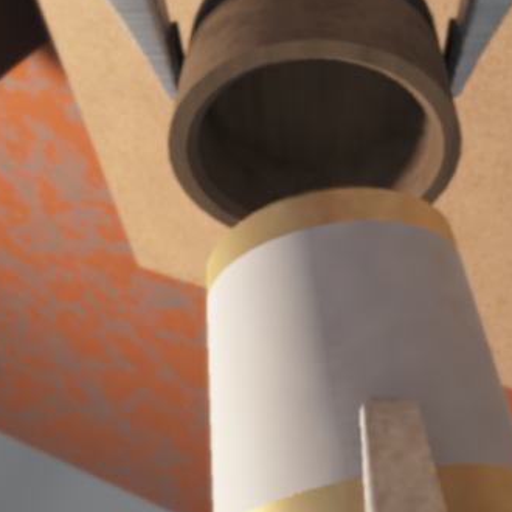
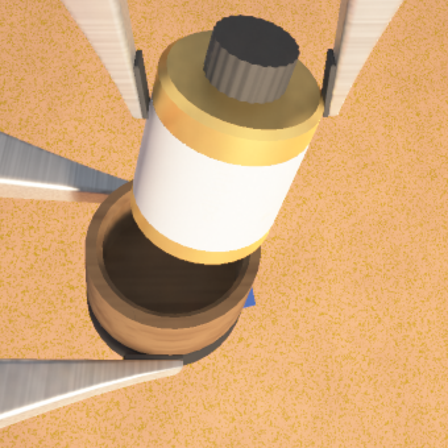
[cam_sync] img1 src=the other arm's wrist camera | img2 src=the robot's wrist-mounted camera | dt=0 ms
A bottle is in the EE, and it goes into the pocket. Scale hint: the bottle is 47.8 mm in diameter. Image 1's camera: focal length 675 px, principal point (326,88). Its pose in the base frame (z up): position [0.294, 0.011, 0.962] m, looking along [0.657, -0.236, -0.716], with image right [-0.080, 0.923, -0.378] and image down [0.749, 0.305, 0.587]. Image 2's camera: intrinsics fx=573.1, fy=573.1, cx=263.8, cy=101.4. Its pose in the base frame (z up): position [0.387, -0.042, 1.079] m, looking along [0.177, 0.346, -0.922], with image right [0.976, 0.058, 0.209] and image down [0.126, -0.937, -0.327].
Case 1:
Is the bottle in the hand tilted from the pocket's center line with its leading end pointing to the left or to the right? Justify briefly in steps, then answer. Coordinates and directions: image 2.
Leading end at (201,206)
50 mm back along its center line: (239,92)
If it were straight, that would be at (224,106)
The difference has a component of 12.9 px to the right
At about 3.6 px/mm, that's 12.9 / 3.6 = 3.6 mm
Its back end leans asin(3.6 / 50) = 4° that way, so its leading end points to the left
Final answer: left

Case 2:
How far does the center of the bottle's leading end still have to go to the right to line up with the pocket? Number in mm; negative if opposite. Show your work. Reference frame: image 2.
Leading end at (201,206), pocket at (175,242)
Gap along the axis ≈ 19.1 mm
Pushed straight in, it lands at (195,235)
Its miss has a component of 17.8 px to the right
Scale that way ≈ 2.82 px/mm
Offset = 17.8 / 2.82 = 6.3 mm
Final answer: -6.3

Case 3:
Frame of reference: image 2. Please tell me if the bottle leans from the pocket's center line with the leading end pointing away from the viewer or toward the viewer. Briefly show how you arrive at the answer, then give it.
If it were straight, the bottle would be seen about 33° from end-on
It's seen about 42° from end-on
Its back end leans 42 - 33 = 9° away from the viewer, so its leading end points toward the viewer
Final answer: toward

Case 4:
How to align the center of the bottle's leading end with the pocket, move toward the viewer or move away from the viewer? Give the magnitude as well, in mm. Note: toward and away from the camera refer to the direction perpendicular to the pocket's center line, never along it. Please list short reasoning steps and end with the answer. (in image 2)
Image 2: leading end at (201,206), pocket at (175,242)
Image 1: leading end at (330,253), pocket at (315,157)
Let g be the gap along the axis, d the offset away from image 2's camera, and s the offset to the right in image 2
s ≈ 6.3 mm
In image 2 it looks 12.6 mm out along the axis: 0.49 g + 0.87 d - 0.03 s = 12.6
In image 1 it looks 18.6 mm out along the axis: 0.72 g + 0.13 d + 0.68 s = 18.6
Solving: g = 19.2 mm, d = 3.9 mm
Final answer: toward, 3.9 mm
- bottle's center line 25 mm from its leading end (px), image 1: (352,382)
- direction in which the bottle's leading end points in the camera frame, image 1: [-0.15, -0.71, 0.68]
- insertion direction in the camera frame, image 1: [-0.02, -0.65, 0.76]
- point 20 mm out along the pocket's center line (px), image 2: (181,211)
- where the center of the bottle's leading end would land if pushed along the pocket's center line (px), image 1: (327,179)

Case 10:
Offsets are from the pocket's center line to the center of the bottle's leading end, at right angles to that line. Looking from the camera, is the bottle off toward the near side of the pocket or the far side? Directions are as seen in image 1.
Far side

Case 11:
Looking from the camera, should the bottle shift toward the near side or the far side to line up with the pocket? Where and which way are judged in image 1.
Near side
